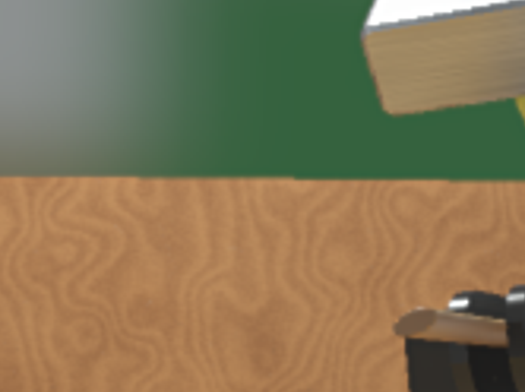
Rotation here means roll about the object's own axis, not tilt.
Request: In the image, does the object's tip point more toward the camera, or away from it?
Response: Toward
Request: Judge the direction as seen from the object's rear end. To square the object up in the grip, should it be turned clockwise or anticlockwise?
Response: Anticlockwise
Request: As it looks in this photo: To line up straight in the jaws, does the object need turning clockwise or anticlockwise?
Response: Clockwise
